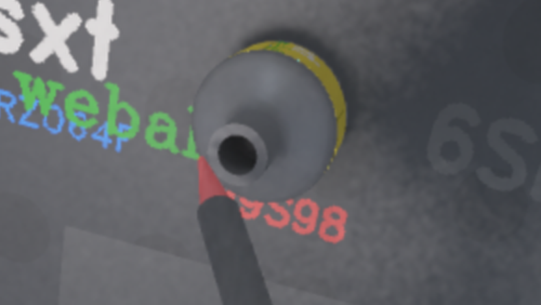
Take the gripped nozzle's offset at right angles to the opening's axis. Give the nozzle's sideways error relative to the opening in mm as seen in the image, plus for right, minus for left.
-6 mm
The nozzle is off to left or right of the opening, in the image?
Left
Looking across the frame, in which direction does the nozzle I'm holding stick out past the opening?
To the left.
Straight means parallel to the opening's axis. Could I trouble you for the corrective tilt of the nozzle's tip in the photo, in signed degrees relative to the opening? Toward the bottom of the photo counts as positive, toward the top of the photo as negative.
+22°
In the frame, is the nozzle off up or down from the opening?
up
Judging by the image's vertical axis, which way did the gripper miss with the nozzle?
Up
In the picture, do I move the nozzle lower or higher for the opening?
Move it lower in the picture.
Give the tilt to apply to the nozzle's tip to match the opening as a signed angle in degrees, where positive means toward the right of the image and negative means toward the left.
+21°
